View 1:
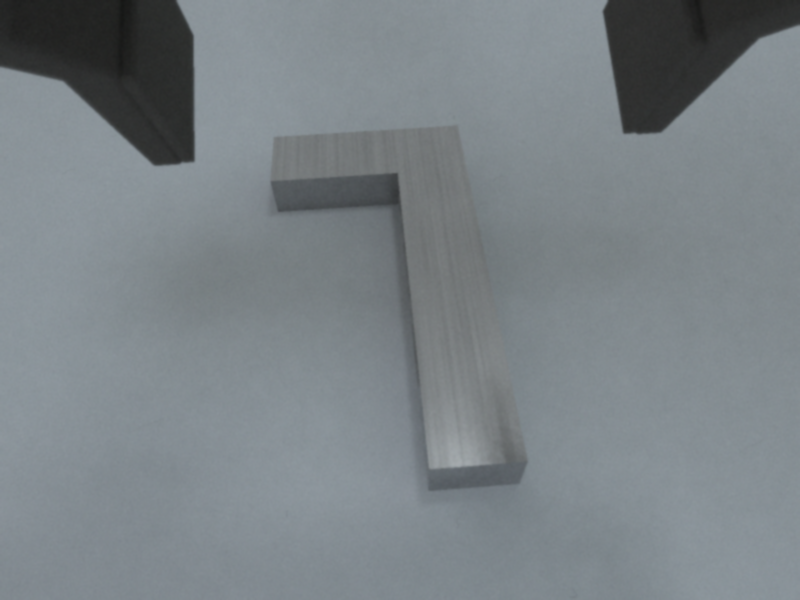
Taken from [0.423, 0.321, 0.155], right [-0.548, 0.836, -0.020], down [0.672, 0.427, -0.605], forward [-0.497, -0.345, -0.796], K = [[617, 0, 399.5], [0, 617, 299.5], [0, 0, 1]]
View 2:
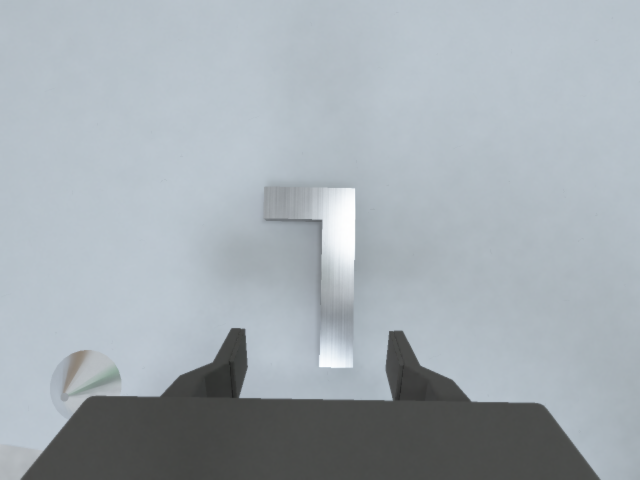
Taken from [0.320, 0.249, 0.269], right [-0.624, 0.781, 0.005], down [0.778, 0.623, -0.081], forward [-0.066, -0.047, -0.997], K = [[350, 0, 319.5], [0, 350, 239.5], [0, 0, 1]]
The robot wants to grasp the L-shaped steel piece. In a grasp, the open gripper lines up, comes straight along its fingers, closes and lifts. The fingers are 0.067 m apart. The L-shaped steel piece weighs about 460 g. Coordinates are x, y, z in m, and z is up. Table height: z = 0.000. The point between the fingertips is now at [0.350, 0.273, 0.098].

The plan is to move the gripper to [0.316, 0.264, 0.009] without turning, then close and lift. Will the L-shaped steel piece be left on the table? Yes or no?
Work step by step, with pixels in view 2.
Open fingertips: [291, 276] and [382, 277]
Their height above the table: 0.009 m
Way in: clear.
The fingers overlap it by 0.011 m from their tips.
Width at the pads: 0.023 m
Once gripped, the pads press on it head-on.
Weight: about 460 g
Center of mass: [326, 257]
The pads can hold that.
Answer: No

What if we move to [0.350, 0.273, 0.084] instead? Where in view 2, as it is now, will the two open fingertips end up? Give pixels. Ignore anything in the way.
[252, 341] and [381, 343]

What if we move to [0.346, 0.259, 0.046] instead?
[251, 311] and [357, 313]
